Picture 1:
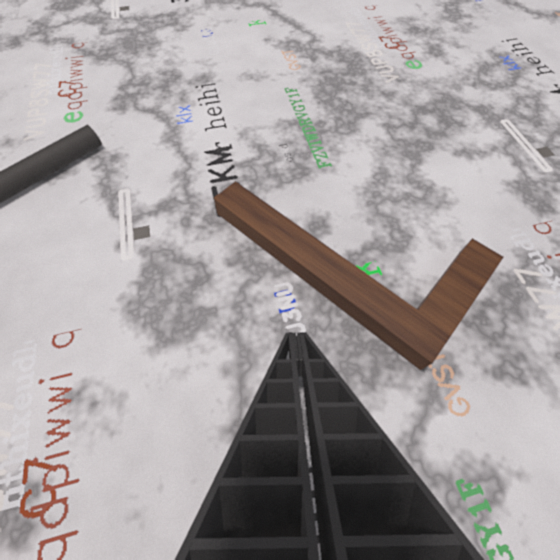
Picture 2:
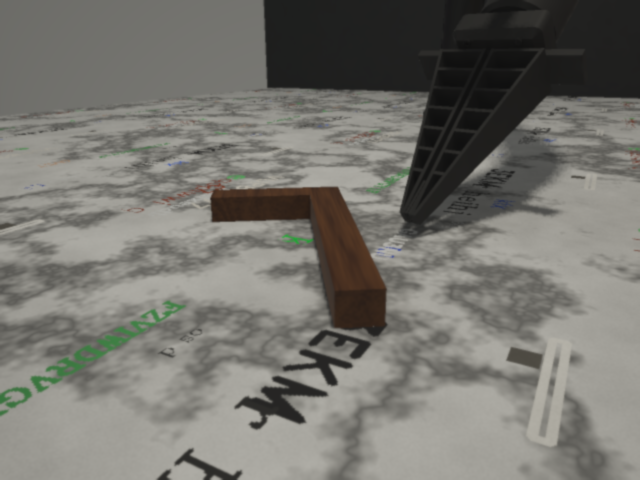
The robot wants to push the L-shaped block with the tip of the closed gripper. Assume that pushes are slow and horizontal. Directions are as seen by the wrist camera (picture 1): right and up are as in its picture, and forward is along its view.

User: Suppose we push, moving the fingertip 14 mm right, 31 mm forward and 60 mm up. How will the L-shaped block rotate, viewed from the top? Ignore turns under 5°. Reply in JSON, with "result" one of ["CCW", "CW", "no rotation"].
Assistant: {"result": "CW"}

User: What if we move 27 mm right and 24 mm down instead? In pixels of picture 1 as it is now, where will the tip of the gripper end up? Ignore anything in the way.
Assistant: (346, 385)
